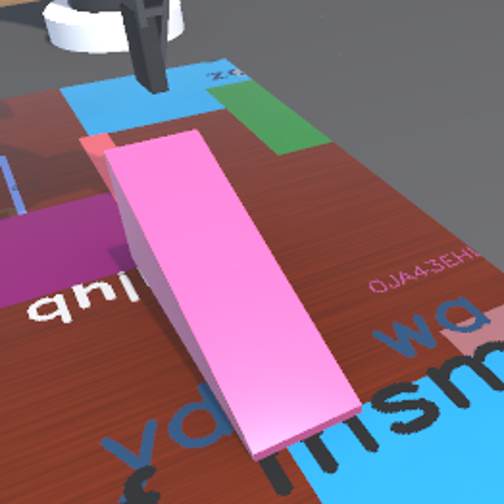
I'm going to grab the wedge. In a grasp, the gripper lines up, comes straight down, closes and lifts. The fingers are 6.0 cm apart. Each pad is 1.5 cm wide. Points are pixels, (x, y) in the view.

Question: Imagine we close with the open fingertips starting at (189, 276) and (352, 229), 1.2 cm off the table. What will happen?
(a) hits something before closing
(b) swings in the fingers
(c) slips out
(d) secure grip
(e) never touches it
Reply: a
